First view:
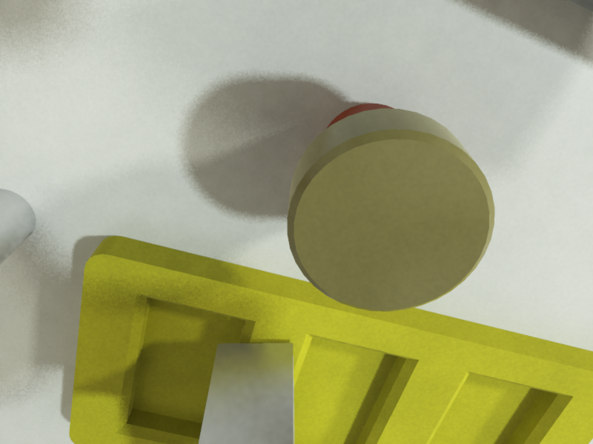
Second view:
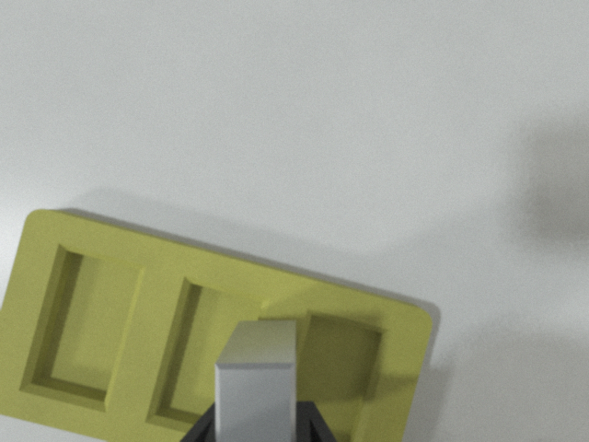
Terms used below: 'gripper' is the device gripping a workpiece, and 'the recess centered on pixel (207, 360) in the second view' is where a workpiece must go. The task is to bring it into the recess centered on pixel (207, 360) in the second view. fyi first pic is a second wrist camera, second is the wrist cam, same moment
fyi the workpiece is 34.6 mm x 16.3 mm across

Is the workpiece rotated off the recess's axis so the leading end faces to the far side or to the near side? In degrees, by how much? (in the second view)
1° to the near side
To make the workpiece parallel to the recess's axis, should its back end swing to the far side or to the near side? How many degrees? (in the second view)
1° to the near side
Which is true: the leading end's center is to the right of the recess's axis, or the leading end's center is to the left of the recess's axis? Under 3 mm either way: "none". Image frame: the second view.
Right
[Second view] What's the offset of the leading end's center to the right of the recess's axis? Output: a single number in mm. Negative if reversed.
18.4
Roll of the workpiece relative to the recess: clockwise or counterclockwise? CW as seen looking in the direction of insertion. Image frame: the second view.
Counterclockwise
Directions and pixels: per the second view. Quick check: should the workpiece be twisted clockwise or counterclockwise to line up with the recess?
clockwise
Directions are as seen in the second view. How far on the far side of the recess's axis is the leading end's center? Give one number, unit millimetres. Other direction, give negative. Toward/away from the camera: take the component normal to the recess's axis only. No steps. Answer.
0.2
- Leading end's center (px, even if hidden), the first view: (259, 398)
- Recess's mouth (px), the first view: (333, 415)
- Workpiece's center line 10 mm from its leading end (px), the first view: (256, 433)
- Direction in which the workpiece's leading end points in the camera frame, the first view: [0.00, -0.46, 0.89]
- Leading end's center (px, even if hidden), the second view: (268, 378)
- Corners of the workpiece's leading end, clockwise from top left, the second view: (243, 323), (292, 322), (293, 434), (244, 434)
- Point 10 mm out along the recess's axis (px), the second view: (201, 372)
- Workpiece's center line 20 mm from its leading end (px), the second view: (262, 410)
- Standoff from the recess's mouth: 0.5 mm
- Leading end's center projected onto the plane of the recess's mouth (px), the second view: (268, 378)
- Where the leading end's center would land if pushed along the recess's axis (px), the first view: (259, 396)
